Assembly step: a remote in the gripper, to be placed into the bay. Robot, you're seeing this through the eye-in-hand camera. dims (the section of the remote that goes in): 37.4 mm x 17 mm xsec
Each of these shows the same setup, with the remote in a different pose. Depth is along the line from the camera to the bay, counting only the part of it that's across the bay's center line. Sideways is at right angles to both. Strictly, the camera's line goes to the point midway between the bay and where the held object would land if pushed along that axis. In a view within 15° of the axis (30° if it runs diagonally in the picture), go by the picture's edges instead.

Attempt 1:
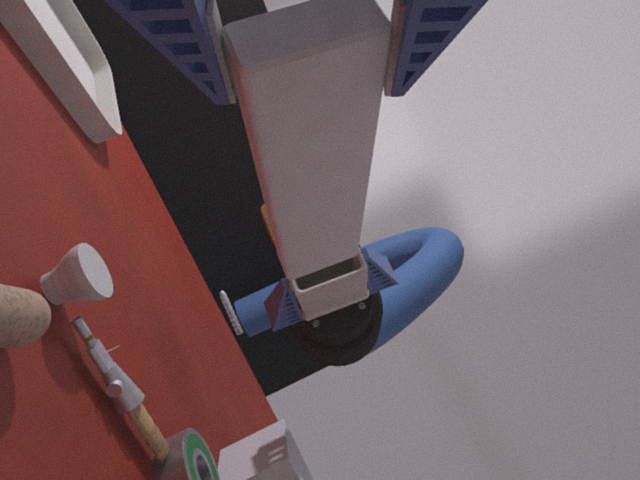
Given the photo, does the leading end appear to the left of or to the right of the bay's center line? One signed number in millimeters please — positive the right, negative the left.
-2.6
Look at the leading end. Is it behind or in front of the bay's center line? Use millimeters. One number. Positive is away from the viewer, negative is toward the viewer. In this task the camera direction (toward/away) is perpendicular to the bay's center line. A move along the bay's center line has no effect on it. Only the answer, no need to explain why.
-5.9

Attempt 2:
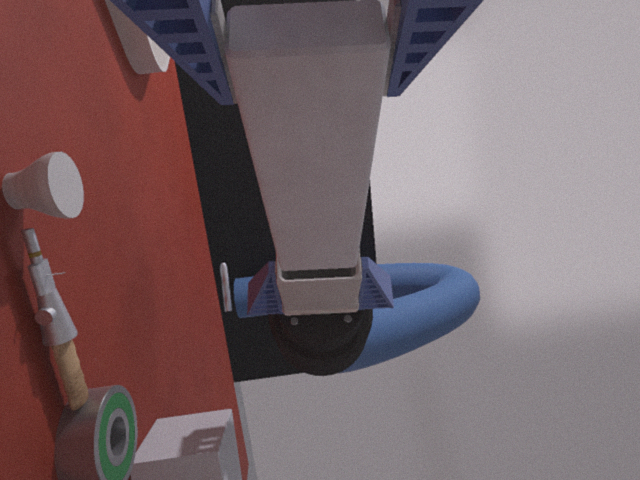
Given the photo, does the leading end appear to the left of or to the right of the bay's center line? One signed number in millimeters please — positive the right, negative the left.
0.0
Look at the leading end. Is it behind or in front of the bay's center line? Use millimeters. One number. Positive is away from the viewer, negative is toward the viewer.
0.0

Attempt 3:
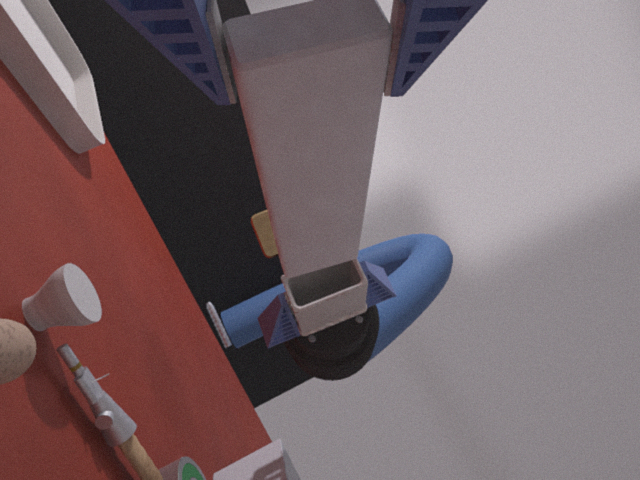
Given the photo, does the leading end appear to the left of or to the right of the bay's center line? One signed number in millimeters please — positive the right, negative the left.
-1.2
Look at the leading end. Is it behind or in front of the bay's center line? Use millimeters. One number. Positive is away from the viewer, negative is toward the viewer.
4.3

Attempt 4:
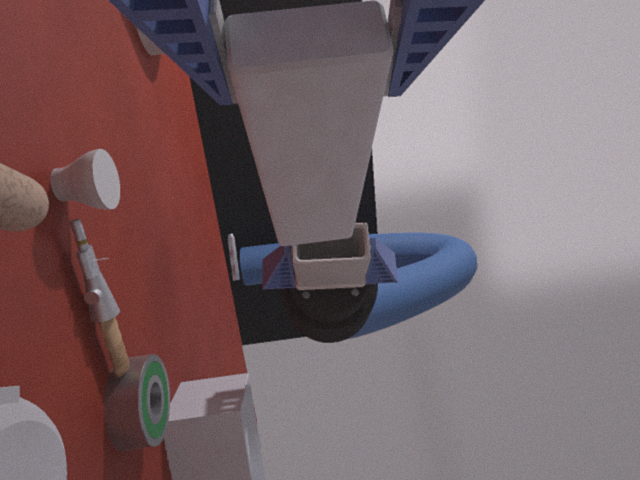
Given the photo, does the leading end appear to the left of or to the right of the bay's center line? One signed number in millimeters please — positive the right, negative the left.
-8.7
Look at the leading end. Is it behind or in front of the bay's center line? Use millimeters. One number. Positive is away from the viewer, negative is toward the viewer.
-0.6

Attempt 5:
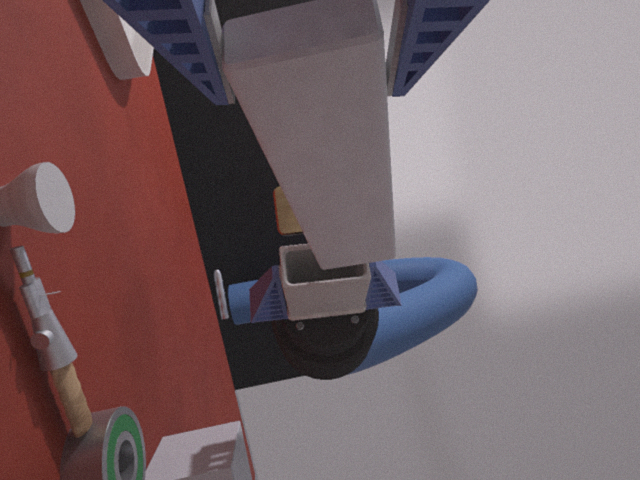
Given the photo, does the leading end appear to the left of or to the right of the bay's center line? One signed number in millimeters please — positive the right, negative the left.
15.2
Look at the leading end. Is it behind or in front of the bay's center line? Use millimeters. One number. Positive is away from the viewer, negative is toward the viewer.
7.0

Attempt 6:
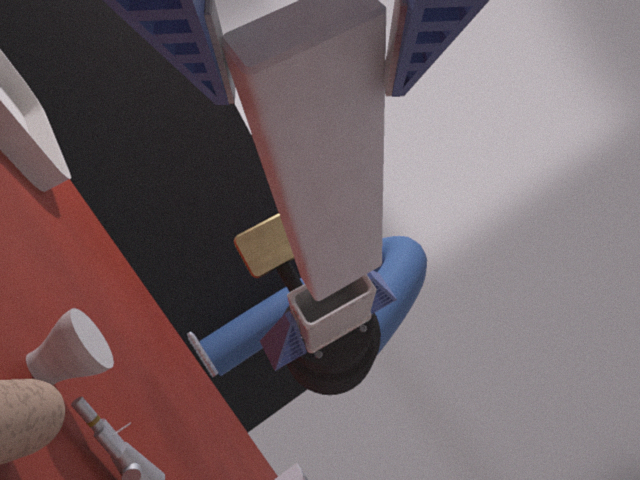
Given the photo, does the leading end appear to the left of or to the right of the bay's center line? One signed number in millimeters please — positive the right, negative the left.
4.5
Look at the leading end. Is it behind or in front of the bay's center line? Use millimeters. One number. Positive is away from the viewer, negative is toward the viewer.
2.6

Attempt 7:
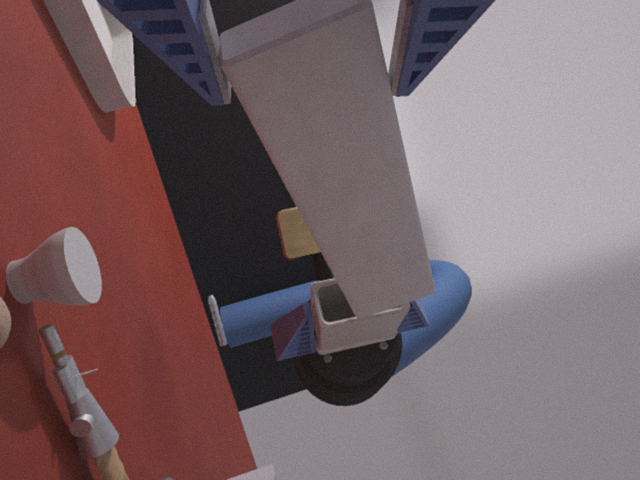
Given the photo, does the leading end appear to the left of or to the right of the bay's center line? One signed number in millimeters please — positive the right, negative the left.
12.9
